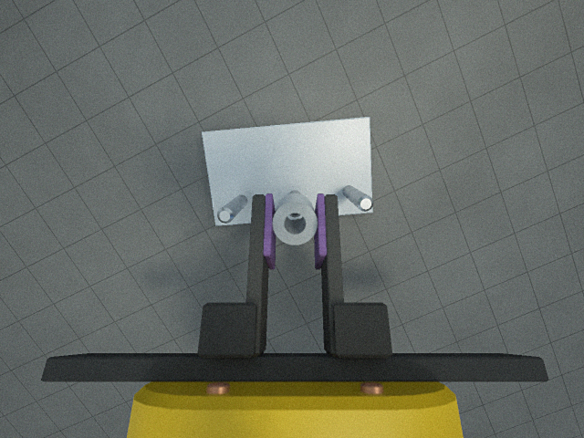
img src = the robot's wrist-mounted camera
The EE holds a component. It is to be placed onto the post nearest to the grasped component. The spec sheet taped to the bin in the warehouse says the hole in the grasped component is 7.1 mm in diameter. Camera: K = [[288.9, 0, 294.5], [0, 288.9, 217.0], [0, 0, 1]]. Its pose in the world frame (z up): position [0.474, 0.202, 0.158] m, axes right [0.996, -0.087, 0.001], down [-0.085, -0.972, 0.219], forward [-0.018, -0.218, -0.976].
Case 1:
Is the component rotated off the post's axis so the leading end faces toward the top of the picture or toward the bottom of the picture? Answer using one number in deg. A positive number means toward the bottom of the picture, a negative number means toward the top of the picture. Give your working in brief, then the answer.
Leading end at (295,211)
10 mm back along its center line: (295,217)
If it were straight, that would be at (295,217)
The difference has a component of 0.0 px toward the bottom of the picture
At about 2.74 px/mm, that's 0.0 / 2.74 = 0.0 mm
Its tail end leans asin(0.0 / 10) = 0° that way
=> 0

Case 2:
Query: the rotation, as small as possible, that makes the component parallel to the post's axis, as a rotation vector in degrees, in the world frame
[0, 0, 0]

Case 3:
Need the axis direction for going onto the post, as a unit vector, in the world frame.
[0.00, 0.00, -1.00]

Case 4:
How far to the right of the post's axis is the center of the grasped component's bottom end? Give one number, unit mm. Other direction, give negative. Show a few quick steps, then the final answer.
Leading end at (295,211), post at (295,210)
Gap along the axis ≈ 3.1 mm
Pushed straight on, it lands at (294,210)
Its miss has a component of 0.0 px to the left
Scale that way ≈ 2.5 px/mm
Offset = 0.0 / 2.5 = 0.0 mm
=> 0.0

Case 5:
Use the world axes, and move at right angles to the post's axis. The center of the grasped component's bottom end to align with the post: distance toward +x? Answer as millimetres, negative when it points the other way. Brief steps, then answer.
Move to the right ≈ 0.0 mm, along [1.00, -0.09, 0.00]
Move toward the bottom of the picture ≈ 0.0 mm, along [-0.09, -1.00, 0.00]
x: 0.0 × 1.0 + 0.0 × -0.09 = 0.0 mm
=> 0.0

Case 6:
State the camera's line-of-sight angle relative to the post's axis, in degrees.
11

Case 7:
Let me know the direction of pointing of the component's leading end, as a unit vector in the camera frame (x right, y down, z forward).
[0.00, -0.22, 0.98]

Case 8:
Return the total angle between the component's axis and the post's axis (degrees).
0
